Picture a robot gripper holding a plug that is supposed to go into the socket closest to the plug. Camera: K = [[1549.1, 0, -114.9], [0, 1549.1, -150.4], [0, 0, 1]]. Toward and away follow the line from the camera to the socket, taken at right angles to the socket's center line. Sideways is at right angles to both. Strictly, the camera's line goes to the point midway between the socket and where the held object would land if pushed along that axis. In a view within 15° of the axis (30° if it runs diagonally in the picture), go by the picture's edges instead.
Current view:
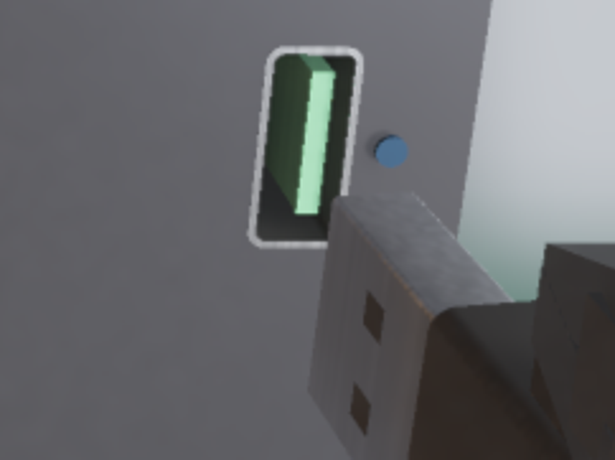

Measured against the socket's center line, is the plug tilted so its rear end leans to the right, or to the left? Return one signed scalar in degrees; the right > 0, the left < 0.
+3.3

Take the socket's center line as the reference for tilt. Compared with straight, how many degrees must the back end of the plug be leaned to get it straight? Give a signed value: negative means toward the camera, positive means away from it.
-6.1°
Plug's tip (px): (358, 292)
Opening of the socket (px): (305, 149)
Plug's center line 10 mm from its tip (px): (454, 417)
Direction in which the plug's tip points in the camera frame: [-0.16, -0.31, 0.94]
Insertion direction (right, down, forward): [-0.05, -0.26, 0.96]
